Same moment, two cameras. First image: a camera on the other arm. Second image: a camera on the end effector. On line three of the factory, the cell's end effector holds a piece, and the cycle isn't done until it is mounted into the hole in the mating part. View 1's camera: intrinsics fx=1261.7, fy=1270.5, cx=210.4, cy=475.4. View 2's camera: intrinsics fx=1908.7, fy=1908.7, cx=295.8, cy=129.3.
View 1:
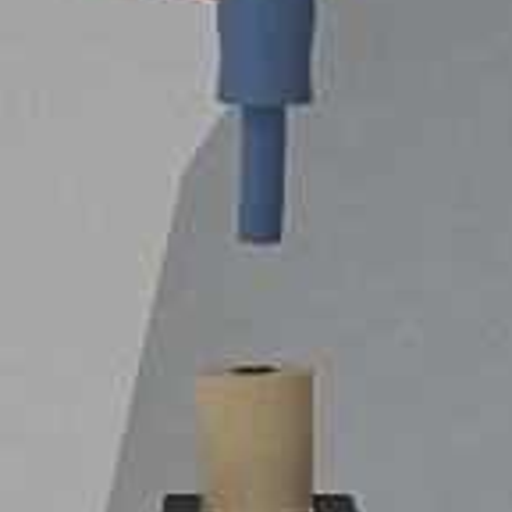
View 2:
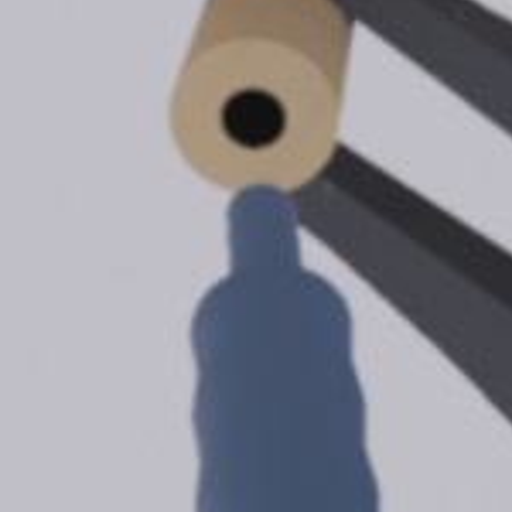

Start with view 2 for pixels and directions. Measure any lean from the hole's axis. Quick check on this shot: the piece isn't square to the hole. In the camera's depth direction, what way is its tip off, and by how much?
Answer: Toward the camera, 2.8°
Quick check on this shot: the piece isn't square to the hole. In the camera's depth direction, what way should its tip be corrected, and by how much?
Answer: Away from the camera, 2.8°
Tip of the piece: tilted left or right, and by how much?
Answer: Left by 9.0°
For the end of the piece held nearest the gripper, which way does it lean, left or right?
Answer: right
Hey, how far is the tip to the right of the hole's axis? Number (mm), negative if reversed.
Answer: 2.0
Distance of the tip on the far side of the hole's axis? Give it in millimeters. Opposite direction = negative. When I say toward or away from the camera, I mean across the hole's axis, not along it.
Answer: 0.2
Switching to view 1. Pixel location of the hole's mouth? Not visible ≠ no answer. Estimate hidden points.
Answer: (254, 370)
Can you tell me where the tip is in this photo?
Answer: (260, 240)
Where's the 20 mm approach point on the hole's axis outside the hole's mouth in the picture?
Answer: (251, 178)
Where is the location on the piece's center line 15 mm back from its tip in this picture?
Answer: (264, 88)
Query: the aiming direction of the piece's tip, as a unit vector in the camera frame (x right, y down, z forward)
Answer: [-0.01, 0.92, 0.38]
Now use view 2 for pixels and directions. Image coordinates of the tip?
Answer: (261, 212)
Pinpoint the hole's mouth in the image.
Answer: (253, 118)
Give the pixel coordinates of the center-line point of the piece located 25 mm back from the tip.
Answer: (282, 449)
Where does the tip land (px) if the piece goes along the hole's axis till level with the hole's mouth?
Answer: (279, 128)
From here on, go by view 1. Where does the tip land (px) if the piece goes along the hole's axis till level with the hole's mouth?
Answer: (262, 372)
